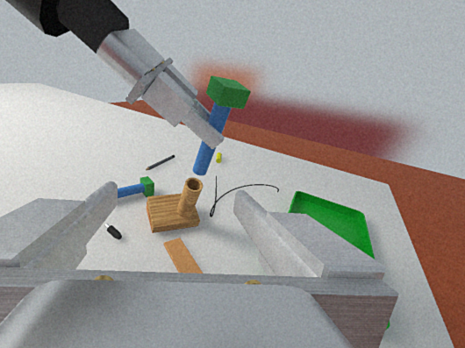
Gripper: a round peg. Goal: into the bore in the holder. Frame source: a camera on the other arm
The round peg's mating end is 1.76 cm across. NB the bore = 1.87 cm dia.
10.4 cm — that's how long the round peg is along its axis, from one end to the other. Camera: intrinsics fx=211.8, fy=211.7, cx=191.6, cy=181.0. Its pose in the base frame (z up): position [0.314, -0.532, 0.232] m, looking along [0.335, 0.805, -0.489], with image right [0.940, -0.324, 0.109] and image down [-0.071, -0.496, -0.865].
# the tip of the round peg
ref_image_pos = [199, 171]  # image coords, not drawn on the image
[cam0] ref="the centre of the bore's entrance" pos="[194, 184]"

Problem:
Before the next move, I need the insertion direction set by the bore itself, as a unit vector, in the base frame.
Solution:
[0.00, 0.35, -0.94]

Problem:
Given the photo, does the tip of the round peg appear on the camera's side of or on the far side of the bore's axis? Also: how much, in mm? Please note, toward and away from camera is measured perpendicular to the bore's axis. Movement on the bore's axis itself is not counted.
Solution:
Camera's side, 7.9 mm

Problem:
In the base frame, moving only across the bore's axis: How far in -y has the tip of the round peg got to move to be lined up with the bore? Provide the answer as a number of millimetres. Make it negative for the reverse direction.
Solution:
-6.6

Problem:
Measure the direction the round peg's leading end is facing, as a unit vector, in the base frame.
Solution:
[-0.09, 0.21, -0.97]

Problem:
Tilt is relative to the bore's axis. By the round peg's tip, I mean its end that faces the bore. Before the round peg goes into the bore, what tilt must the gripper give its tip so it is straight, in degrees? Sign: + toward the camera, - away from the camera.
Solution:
-10°

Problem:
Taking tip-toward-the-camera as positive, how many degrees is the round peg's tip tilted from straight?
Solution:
10 degrees

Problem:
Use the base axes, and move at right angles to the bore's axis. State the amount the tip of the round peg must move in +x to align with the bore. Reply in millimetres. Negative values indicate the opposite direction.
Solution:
+3.6
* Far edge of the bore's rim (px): [195, 179]
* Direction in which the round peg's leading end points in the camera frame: [-0.25, 0.74, 0.62]
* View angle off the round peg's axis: 55°
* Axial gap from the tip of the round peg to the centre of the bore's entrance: 34.9 mm
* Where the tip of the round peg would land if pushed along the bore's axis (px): [193, 188]
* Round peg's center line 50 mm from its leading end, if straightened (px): [210, 139]
